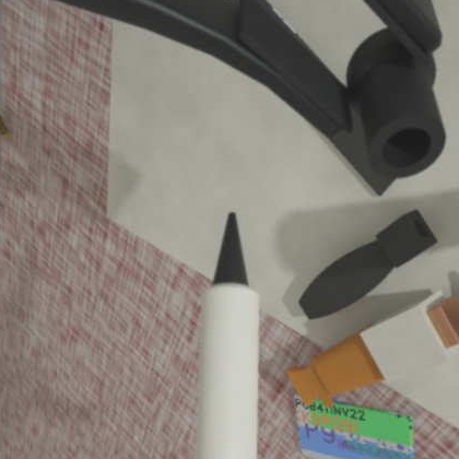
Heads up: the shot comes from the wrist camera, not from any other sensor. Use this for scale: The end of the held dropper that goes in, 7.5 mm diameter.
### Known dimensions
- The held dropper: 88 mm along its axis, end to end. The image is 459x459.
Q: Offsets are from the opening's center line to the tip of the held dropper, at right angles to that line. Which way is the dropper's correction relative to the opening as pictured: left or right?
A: Right
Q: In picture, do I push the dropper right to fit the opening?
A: Yes
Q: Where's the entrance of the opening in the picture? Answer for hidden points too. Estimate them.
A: (406, 148)
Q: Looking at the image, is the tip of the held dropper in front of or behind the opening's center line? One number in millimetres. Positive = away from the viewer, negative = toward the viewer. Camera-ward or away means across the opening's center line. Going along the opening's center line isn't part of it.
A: +7.8
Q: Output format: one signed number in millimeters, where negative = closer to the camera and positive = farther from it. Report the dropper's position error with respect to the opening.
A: 7.8
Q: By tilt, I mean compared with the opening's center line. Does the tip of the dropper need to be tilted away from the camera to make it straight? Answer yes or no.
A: yes
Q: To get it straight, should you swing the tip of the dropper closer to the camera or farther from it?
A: farther
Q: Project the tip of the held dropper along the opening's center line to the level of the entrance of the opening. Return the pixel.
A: (232, 212)
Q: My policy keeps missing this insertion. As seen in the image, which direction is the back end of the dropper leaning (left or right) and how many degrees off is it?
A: Left, 5.4 degrees
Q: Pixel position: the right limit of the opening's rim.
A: (430, 144)
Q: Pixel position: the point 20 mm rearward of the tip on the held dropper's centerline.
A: (229, 313)
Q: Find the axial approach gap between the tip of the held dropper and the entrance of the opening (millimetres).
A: 0.4
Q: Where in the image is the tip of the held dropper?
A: (232, 213)
